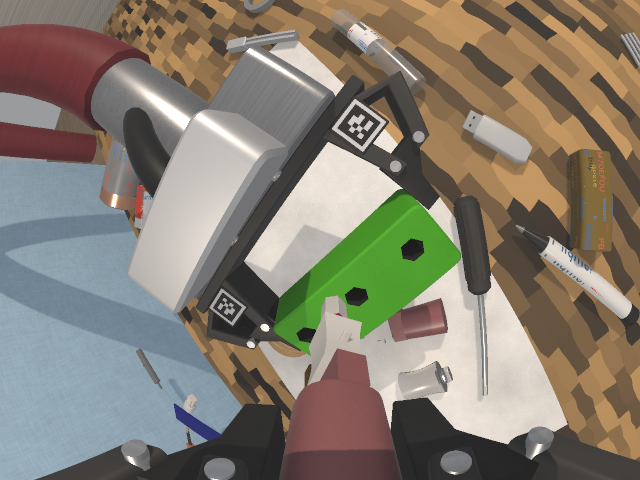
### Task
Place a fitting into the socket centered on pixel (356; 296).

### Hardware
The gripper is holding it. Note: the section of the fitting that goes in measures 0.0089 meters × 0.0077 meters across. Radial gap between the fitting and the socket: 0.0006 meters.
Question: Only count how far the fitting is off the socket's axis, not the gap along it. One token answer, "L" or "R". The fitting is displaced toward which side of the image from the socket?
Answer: L
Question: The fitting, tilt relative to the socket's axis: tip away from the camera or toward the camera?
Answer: Away
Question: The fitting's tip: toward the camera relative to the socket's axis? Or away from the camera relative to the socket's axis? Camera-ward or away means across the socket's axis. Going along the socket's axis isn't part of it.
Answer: Toward
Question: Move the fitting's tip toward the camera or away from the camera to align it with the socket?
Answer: Away
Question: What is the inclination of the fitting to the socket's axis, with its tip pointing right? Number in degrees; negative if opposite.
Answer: 0.7
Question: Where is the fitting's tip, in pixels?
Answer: (333, 304)
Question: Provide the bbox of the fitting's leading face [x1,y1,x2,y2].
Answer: [323, 295, 343, 312]
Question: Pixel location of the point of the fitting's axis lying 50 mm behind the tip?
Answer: (336, 417)
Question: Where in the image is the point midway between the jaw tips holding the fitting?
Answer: (337, 438)
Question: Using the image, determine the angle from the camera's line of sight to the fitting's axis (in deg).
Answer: 31.9 deg
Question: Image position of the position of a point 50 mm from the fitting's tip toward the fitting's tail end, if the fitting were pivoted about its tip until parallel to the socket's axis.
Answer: (341, 428)
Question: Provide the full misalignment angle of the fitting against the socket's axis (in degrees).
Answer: 5.7 deg
